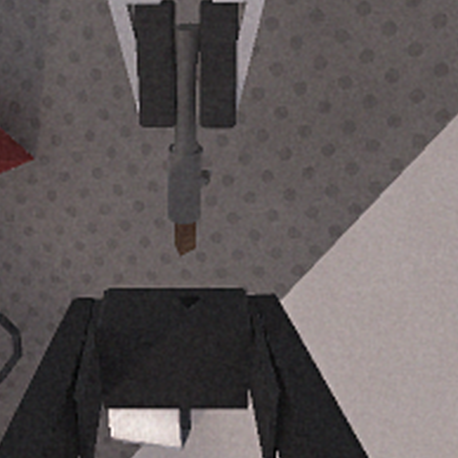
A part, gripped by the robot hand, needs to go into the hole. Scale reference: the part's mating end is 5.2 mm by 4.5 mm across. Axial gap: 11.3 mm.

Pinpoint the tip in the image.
(183, 250)

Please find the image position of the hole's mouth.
(188, 300)

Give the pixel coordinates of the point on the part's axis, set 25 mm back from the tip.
(185, 150)

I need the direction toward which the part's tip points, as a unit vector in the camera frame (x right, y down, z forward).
[-0.01, 0.87, 0.49]

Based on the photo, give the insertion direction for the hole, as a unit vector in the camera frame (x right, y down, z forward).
[0.03, 0.88, 0.47]

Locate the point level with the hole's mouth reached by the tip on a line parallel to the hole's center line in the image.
(184, 291)

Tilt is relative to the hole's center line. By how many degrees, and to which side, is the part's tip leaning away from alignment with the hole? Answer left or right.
2 degrees, left

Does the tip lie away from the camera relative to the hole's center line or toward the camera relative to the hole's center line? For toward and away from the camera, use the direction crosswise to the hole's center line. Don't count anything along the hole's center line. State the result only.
Away

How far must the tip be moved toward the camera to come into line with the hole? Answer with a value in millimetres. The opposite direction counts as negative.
4.2

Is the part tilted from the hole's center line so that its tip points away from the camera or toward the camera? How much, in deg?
1° away

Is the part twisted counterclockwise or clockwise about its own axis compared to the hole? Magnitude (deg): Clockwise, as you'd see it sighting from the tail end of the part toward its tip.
Unclear from this view: probably between 26° clockwise and 21° counterclockwise. A closer look or another angle would help.
